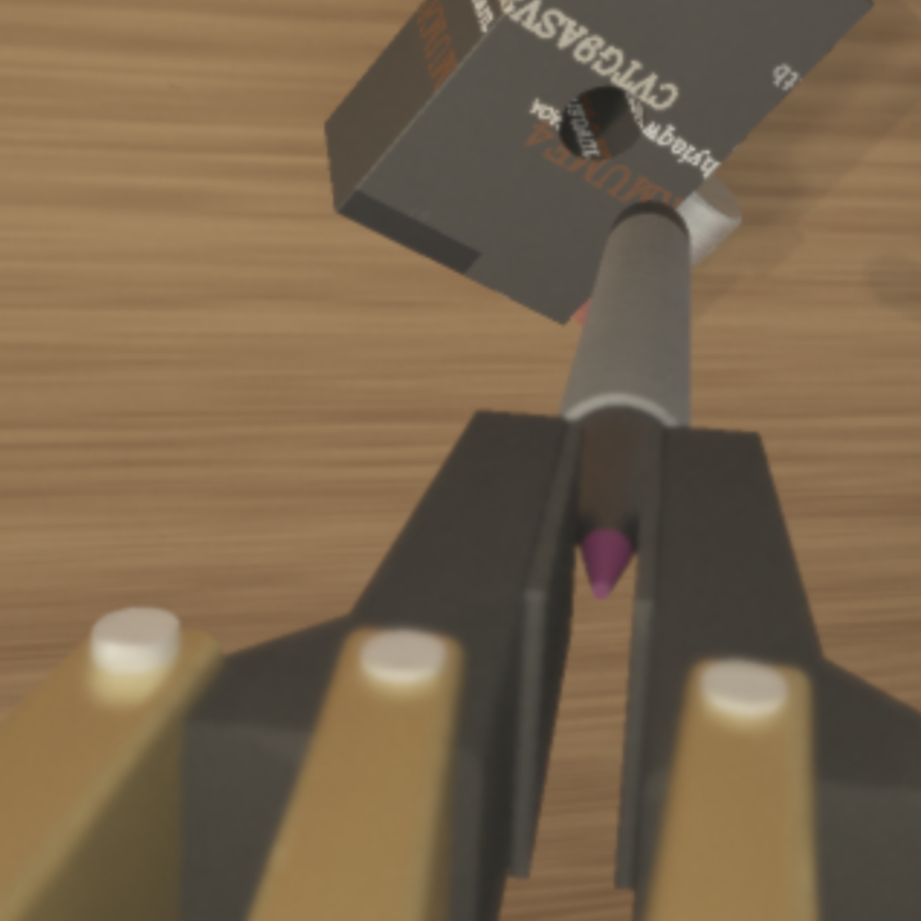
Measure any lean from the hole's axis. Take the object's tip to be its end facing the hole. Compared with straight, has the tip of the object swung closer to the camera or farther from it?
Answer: farther

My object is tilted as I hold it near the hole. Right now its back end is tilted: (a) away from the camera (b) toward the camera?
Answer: b

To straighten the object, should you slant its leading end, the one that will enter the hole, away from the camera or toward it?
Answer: toward

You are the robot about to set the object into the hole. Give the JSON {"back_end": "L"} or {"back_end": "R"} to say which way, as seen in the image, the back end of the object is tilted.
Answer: {"back_end": "L"}

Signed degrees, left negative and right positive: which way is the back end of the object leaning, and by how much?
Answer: -6°
